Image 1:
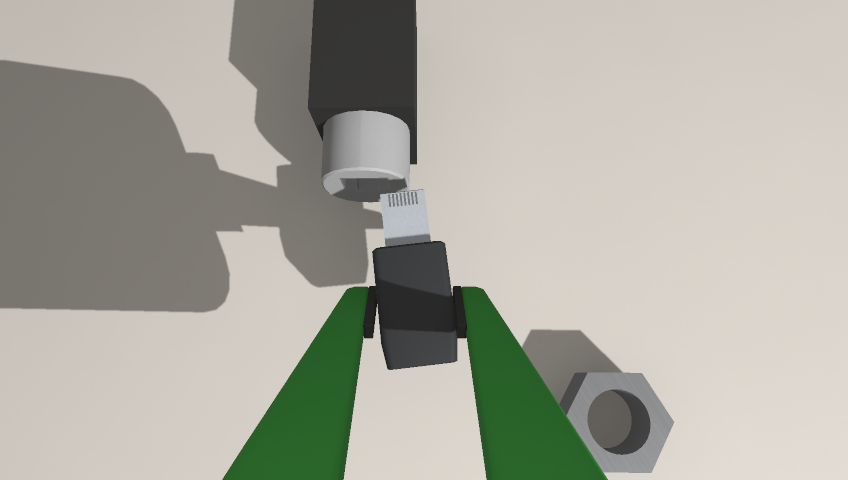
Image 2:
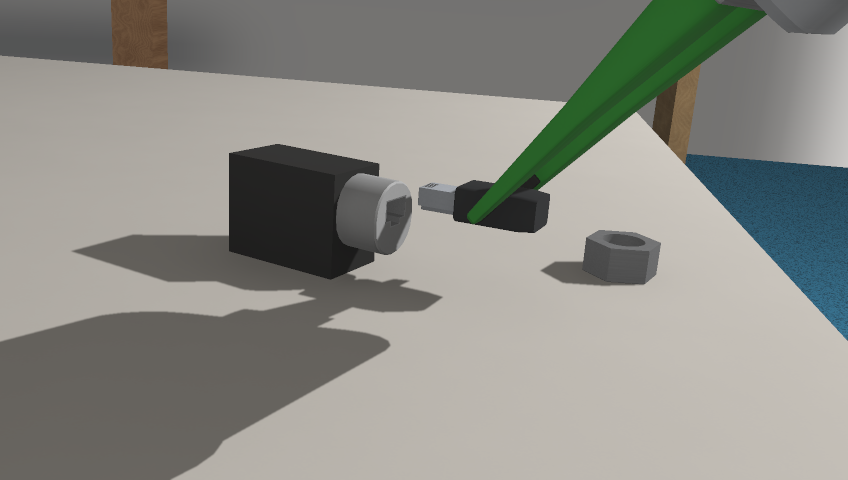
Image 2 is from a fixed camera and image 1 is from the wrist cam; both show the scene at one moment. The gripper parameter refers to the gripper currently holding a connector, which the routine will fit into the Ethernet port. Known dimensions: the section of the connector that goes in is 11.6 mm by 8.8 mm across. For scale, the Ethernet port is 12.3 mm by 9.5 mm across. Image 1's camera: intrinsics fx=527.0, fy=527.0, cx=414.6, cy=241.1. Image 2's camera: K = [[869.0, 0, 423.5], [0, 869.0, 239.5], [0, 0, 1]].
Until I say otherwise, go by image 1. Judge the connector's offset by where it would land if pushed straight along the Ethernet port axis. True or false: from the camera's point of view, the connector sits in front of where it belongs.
True
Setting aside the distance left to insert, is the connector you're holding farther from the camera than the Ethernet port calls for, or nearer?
Nearer
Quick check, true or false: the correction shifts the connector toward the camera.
False
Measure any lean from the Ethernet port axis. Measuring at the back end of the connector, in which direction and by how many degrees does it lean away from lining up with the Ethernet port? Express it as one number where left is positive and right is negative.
-7°
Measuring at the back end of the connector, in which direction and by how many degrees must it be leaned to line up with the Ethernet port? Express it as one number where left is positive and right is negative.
+7°
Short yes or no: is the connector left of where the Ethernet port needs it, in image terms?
No
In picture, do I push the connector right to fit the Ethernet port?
No
